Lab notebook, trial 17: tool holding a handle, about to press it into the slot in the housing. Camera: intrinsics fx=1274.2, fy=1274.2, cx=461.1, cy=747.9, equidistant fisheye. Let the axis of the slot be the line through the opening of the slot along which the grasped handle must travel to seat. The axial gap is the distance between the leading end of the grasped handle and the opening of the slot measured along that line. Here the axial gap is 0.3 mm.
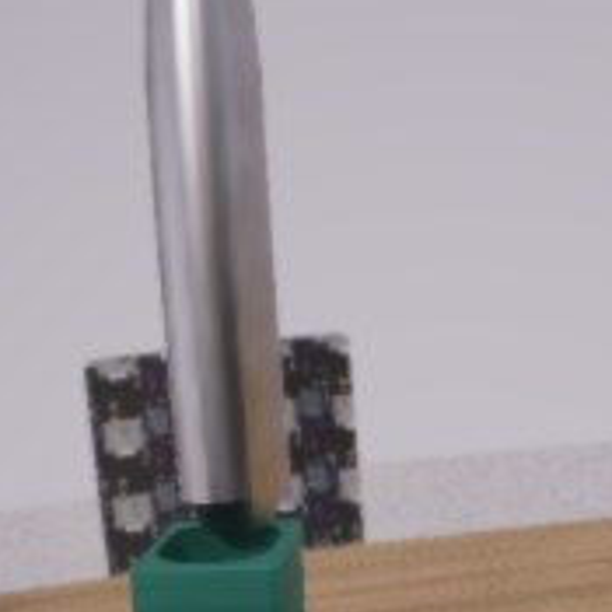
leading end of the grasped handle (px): (240, 524)
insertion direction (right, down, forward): [0.00, 0.92, 0.39]
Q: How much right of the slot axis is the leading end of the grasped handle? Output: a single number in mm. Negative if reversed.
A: 2.1
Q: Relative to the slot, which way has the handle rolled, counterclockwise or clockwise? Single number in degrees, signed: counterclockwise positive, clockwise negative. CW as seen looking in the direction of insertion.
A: -11
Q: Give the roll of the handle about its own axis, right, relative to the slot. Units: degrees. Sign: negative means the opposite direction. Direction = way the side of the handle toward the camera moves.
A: -11
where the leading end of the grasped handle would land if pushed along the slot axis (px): (240, 527)
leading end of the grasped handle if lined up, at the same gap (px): (220, 538)
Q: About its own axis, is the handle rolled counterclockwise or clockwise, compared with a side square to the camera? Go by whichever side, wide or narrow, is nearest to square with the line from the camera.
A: clockwise
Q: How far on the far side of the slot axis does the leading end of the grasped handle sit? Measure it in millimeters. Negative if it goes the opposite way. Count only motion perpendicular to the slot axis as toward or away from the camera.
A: 5.6
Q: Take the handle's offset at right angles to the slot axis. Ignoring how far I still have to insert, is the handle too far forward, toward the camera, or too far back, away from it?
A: It's too far back.
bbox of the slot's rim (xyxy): [156, 521, 281, 563]
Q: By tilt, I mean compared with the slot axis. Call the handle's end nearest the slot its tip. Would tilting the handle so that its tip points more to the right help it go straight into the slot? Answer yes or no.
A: no
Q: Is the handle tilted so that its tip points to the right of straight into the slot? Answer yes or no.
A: yes
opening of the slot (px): (220, 541)
